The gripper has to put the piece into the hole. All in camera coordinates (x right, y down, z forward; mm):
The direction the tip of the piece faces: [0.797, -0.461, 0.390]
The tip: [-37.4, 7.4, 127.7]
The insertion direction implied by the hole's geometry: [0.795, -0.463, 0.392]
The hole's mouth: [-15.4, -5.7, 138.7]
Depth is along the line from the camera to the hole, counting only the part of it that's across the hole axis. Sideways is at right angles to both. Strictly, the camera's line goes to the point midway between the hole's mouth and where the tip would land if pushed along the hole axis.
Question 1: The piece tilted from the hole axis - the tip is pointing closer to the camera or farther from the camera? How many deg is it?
0°

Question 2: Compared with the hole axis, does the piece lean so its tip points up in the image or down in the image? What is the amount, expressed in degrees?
0°

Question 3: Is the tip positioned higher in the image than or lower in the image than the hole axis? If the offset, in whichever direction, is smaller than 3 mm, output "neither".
neither
